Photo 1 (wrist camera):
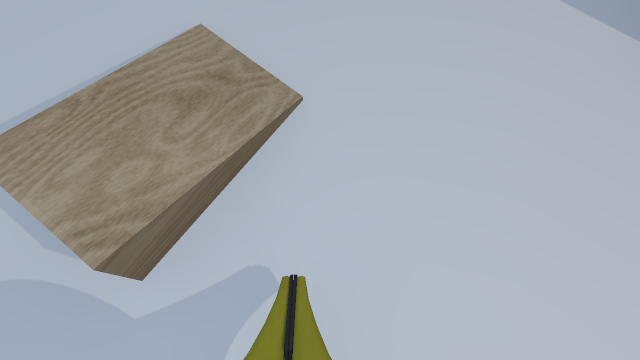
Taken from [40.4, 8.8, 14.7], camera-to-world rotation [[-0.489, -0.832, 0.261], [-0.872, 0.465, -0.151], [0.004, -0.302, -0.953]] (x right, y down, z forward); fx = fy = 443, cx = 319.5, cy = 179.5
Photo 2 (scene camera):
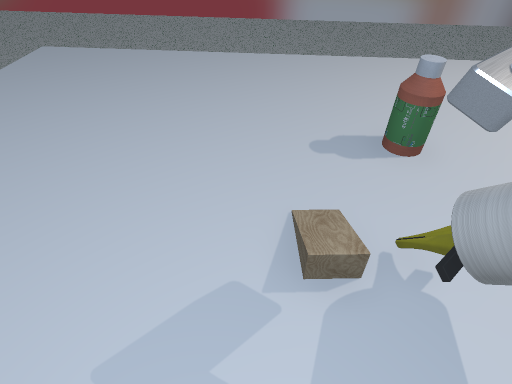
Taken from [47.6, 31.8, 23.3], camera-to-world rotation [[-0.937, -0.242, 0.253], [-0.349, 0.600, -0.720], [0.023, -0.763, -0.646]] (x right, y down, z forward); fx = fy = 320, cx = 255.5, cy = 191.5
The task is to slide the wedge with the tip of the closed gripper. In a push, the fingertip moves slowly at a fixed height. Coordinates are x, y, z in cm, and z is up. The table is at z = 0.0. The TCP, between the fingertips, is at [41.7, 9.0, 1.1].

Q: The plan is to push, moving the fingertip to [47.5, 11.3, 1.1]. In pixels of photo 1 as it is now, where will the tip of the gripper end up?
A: [144, 159]

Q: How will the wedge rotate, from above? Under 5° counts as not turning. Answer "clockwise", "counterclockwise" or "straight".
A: straight

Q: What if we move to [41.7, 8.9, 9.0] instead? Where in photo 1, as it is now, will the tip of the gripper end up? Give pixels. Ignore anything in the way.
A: [268, 234]

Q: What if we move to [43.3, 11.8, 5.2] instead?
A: [128, 265]

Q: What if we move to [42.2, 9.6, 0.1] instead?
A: [270, 281]
